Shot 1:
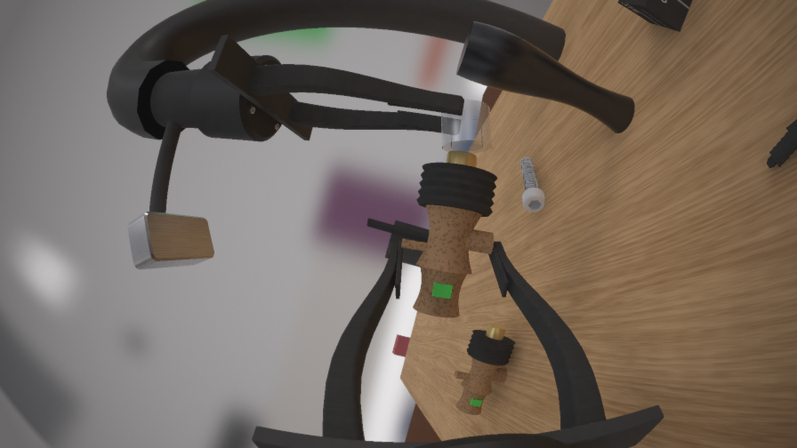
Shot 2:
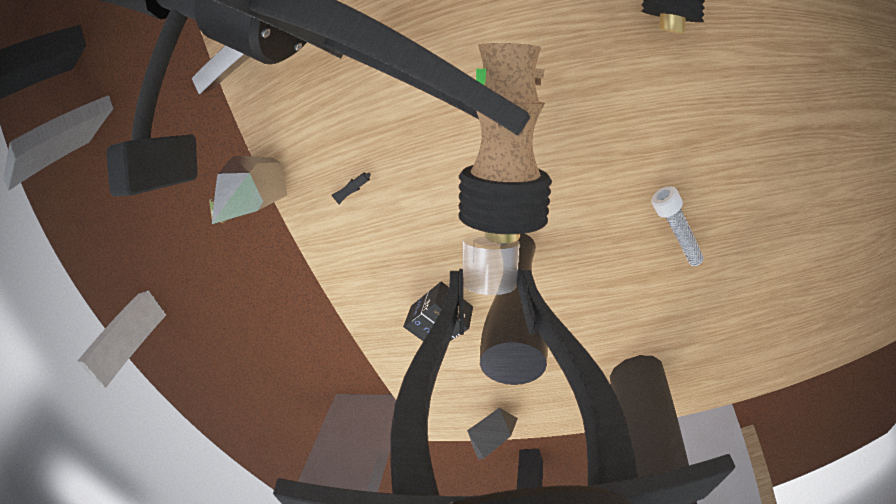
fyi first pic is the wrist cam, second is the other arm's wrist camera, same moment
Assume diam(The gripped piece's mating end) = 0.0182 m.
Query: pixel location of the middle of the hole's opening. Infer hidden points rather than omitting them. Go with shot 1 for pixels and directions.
(467, 147)

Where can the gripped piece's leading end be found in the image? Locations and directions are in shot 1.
(462, 155)

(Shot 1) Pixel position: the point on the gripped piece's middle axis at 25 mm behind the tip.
(456, 196)

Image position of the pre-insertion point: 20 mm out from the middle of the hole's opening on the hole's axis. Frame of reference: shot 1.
(468, 181)

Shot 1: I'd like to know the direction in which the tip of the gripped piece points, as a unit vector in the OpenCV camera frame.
[0.17, -0.99, 0.02]

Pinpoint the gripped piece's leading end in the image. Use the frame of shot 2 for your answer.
(502, 236)

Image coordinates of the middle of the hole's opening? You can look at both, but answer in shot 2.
(491, 241)

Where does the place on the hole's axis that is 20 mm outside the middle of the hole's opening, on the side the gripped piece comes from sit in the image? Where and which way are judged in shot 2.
(492, 203)

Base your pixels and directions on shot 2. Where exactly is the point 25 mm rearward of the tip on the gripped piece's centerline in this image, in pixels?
(504, 189)

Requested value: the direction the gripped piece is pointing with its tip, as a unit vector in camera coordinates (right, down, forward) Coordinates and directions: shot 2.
[0.00, 0.88, 0.47]

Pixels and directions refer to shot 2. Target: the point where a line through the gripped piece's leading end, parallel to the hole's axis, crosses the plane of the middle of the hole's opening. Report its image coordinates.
(501, 242)

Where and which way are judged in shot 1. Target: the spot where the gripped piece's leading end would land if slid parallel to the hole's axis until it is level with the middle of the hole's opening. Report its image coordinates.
(462, 149)

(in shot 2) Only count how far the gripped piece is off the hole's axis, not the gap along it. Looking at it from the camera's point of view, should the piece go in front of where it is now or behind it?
behind

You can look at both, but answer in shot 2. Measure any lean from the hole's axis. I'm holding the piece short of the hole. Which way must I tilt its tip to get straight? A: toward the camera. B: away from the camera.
A

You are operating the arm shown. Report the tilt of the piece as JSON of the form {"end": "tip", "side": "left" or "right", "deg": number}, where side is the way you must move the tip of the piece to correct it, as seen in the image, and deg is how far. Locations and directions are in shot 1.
{"end": "tip", "side": "left", "deg": 10}

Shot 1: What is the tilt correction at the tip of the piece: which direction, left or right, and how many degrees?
Left, 10°
